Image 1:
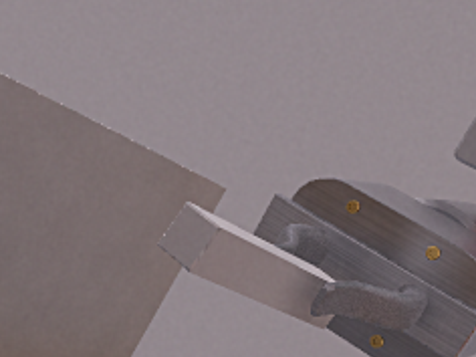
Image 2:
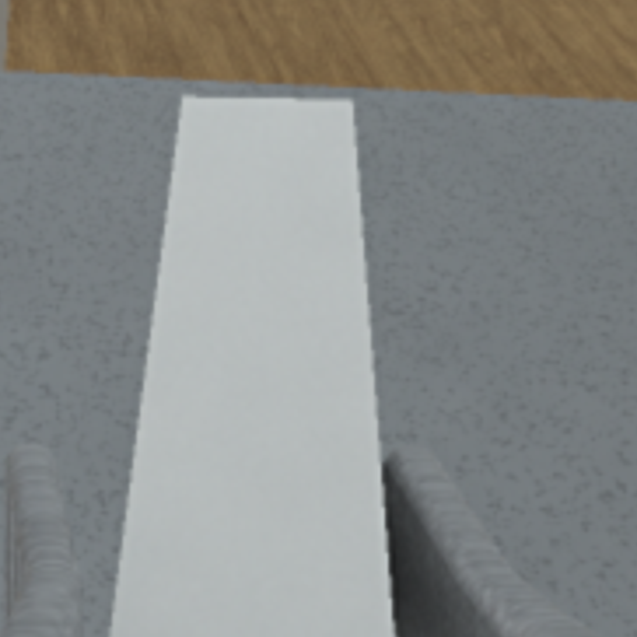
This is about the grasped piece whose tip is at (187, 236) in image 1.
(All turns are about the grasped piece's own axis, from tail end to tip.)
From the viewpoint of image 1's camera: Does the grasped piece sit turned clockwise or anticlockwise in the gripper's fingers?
Clockwise

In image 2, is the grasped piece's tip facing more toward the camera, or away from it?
Away

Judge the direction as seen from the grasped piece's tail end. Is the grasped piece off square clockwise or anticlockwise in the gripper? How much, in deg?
4° anticlockwise
